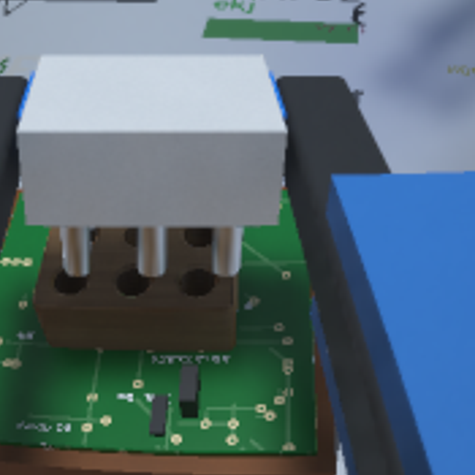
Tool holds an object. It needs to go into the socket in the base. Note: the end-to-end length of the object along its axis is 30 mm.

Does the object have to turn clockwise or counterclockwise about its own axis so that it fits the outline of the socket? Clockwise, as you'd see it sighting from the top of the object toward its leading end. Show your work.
Across its leading end, its midline runs from (71, 244) to (232, 244)
Matched to the socket, that would run from (72, 239) to (232, 249)
So it's rolled about 6° counterclockwise
Final answer: clockwise
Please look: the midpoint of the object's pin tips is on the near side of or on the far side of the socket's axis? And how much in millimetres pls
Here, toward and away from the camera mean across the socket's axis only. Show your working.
Leading end at (152, 245), socket at (136, 255)
Gap along the axis ≈ 14.3 mm
Pushed straight in, it lands at (161, 295)
Its miss has a component of 43.6 px to the near side
Scale that way ≈ 4.09 px/mm
Offset = 43.6 / 4.09 = 10.7 mm
Final answer: 10.7 mm to the near side
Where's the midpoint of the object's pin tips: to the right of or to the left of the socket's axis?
right
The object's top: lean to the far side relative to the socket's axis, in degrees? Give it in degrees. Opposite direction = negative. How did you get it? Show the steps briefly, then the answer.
If it were straight, the object would be seen about 42° from end-on
It's seen about 52° from end-on
Its top leans 52 - 42 = 10° to the far side, so its leading end points to the near side
Final answer: 10
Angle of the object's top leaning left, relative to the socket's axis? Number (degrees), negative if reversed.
-8
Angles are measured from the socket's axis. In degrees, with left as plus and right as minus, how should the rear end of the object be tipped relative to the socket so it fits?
+8°
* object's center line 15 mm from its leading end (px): (152, 170)
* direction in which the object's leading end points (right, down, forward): [0.00, 0.90, 0.43]
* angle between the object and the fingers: 90°
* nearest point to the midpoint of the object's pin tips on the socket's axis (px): (126, 204)
